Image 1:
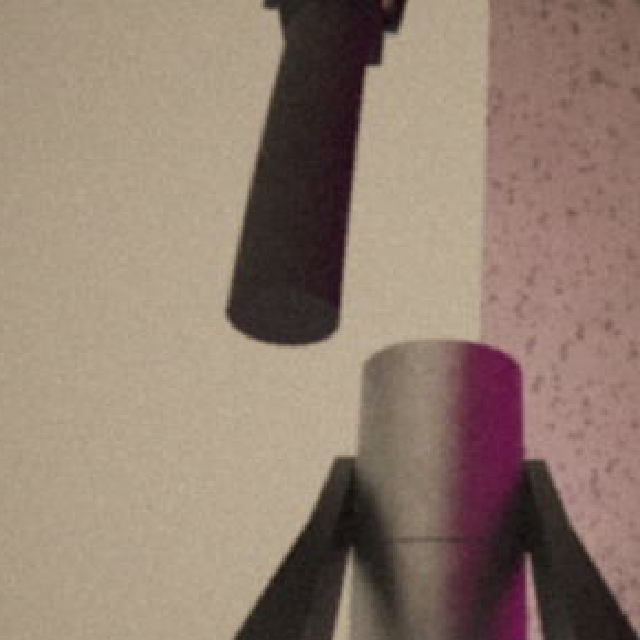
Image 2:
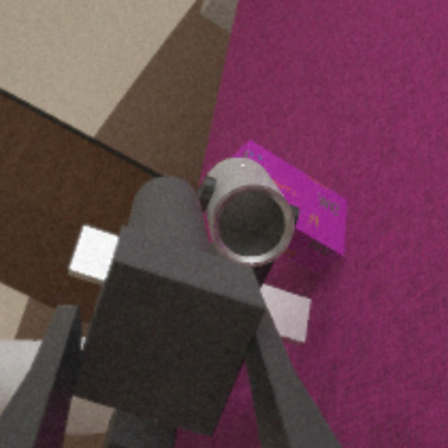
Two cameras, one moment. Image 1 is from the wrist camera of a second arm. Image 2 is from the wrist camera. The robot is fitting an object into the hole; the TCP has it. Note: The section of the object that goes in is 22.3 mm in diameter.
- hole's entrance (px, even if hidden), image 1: x=442, y=375
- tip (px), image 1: x=282, y=318
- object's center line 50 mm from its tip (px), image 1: x=310, y=134
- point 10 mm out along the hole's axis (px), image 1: x=442, y=327
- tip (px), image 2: x=166, y=210
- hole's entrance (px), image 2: x=252, y=226
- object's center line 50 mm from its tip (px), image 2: x=166, y=251
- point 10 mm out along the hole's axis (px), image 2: x=256, y=234
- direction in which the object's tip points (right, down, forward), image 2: [-0.03, -0.28, 0.96]
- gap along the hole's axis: 10.8 mm
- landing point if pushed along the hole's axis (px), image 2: x=166, y=202
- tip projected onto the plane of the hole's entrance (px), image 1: x=276, y=369

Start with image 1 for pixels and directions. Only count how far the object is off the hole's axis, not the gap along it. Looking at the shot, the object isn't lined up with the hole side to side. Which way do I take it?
Right

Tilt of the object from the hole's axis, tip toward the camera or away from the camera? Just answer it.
toward

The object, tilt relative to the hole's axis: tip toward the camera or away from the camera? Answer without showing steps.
toward
